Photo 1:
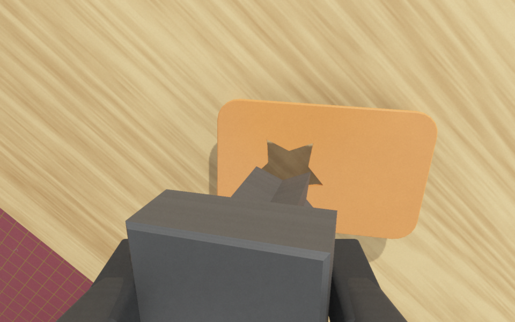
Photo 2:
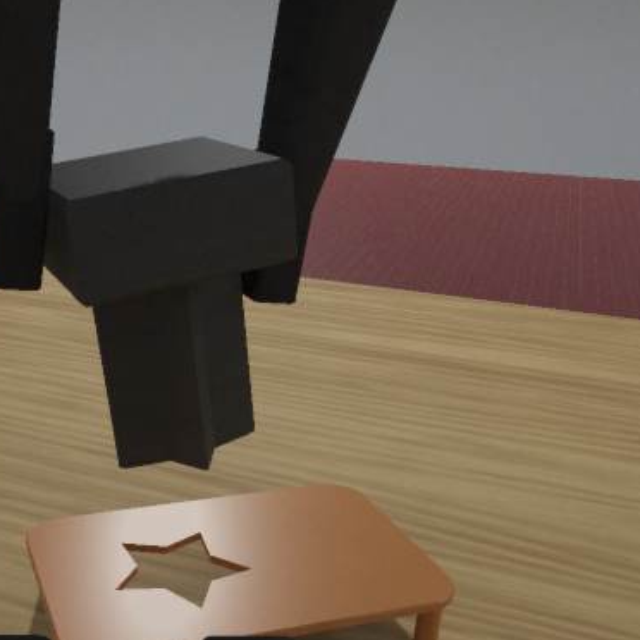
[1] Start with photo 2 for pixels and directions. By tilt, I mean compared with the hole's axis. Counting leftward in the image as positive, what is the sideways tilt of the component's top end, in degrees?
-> 8°
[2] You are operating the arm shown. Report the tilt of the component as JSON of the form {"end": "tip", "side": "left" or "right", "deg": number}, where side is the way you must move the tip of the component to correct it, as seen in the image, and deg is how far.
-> {"end": "tip", "side": "left", "deg": 8}
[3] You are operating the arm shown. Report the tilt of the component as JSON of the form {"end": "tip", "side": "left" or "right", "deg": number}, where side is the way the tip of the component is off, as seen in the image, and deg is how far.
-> {"end": "tip", "side": "right", "deg": 8}
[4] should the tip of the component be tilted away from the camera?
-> no
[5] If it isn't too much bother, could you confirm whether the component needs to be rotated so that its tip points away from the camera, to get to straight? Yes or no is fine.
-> No
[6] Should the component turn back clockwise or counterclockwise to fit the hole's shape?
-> clockwise
